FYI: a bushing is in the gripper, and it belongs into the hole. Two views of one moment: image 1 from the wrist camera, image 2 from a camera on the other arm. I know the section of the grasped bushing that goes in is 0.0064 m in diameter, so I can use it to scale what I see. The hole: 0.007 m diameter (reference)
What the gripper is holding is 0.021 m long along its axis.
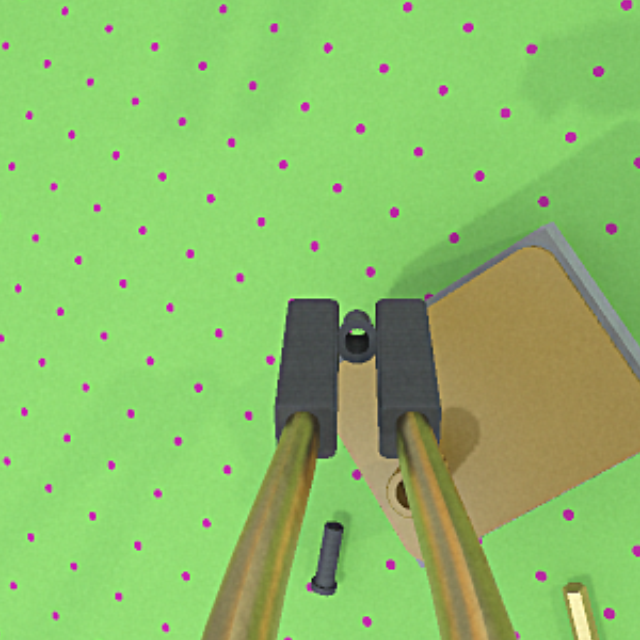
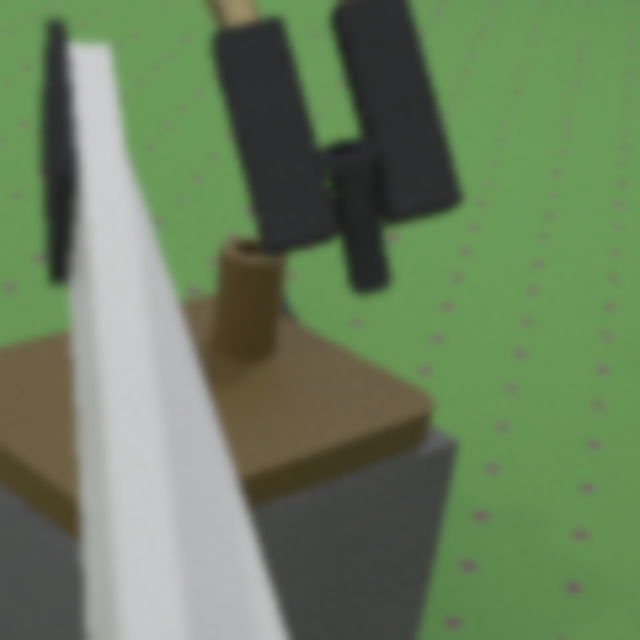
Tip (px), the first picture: (357, 323)
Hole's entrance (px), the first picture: (409, 494)
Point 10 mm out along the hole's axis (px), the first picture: (399, 510)
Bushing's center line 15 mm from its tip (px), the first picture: (357, 336)
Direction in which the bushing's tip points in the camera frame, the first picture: [0.02, 0.01, 1.00]
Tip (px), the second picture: (370, 284)
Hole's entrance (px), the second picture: (254, 248)
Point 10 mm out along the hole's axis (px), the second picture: (261, 192)
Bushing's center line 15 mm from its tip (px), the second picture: (353, 189)
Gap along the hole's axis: 11 mm
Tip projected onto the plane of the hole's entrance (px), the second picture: (360, 356)
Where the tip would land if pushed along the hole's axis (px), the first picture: (371, 316)

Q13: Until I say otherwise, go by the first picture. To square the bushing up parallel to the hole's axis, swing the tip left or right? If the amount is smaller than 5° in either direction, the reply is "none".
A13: Right

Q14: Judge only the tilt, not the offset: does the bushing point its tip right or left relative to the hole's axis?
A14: Left

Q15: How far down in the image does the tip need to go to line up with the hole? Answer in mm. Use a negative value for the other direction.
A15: 40

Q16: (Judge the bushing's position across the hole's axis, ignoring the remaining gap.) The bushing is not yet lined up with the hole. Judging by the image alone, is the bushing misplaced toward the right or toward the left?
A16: Toward the left

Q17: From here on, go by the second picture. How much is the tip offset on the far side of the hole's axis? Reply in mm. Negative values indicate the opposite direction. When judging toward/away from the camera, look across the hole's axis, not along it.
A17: -37

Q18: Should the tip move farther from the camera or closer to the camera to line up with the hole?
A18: Farther
